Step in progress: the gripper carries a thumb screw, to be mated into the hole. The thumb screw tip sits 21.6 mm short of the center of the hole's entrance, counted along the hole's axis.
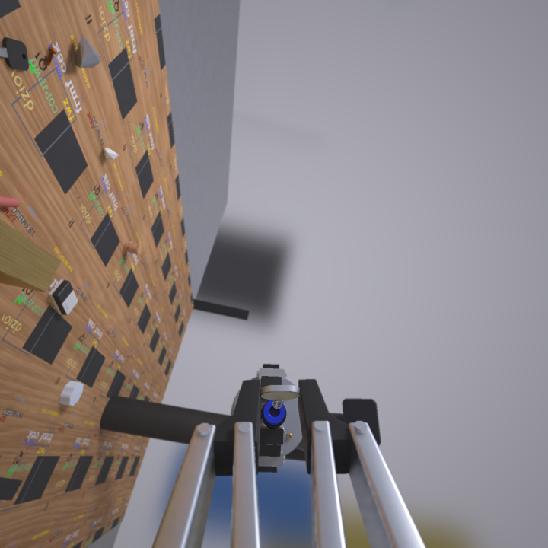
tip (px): (277, 404)
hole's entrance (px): (274, 411)
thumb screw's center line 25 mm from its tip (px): (280, 390)
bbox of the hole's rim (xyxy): [269, 405, 279, 416]
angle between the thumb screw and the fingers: 52°
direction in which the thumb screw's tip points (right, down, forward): [-0.06, 0.61, 0.79]
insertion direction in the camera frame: [-0.03, 0.51, 0.86]
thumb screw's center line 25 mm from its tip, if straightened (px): (279, 397)
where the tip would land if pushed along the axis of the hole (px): (275, 409)
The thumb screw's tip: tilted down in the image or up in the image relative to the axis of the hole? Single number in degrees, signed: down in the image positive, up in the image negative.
7
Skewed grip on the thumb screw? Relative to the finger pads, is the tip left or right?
left
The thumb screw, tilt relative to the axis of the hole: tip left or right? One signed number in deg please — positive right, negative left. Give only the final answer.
-2
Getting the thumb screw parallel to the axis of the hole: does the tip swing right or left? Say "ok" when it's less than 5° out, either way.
ok
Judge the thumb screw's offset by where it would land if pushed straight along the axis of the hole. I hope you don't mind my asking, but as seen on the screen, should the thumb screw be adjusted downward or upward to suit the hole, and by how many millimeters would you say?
Downward, 1.1 mm
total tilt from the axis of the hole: 7°
